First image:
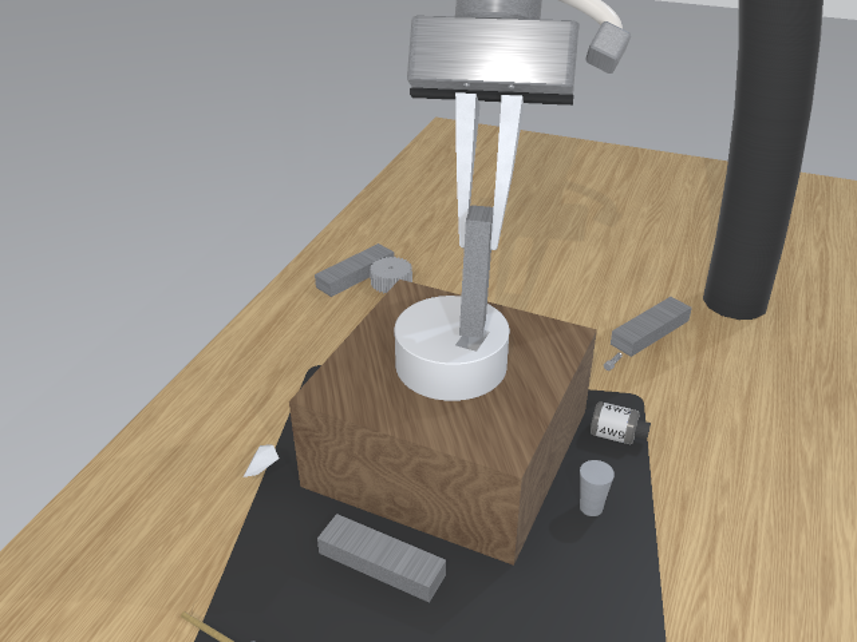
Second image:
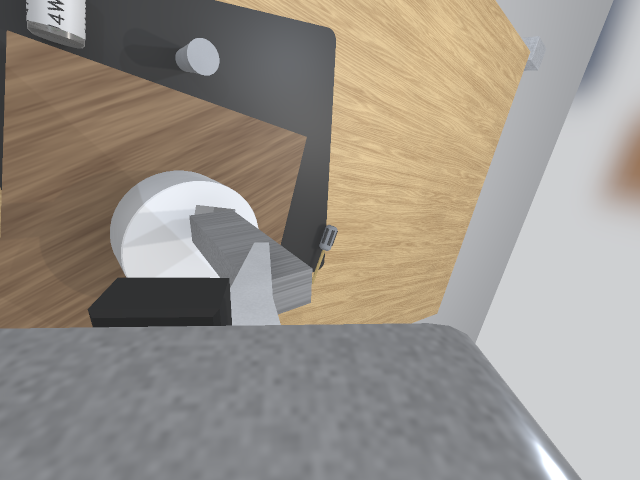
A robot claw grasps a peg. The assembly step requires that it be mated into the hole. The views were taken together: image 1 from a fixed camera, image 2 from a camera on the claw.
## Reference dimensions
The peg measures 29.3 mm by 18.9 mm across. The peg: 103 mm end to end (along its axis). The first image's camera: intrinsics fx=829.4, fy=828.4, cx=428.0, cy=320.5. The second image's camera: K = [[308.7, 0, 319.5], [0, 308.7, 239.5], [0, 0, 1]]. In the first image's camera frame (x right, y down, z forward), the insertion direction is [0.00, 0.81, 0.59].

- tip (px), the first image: [472, 327]
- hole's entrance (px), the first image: [472, 338]
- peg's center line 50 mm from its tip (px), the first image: [476, 274]
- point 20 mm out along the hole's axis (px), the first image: [473, 319]
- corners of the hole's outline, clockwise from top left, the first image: [468, 326], [490, 331], [476, 351], [454, 345]
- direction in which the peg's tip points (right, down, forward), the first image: [-0.03, 0.86, 0.51]
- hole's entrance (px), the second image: [214, 220]
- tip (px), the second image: [212, 225]
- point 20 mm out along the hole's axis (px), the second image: [226, 228]
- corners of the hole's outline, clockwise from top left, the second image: [196, 204], [235, 209], [230, 233], [191, 231]
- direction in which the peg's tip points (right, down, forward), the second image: [-0.57, -0.34, 0.75]
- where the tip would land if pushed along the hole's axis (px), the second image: [208, 222]
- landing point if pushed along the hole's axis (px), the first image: [472, 335]
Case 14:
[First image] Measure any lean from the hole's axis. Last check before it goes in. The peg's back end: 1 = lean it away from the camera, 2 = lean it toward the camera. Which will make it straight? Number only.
2
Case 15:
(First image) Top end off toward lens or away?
away
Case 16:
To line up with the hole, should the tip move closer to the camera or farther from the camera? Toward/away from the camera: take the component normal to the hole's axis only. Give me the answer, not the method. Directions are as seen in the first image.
closer
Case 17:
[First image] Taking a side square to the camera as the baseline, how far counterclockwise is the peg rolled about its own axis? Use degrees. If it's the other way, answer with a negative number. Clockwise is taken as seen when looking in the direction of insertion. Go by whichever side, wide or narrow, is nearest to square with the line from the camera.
-5.1
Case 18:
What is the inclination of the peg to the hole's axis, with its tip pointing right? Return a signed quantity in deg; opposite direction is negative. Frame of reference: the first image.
-1.6
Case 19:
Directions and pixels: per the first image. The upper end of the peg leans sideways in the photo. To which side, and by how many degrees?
Right, 1.6°
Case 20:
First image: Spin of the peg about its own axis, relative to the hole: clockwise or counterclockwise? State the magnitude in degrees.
counterclockwise, 15.3 degrees
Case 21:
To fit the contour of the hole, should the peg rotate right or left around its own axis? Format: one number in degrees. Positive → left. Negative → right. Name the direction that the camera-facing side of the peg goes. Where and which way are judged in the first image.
+15.3
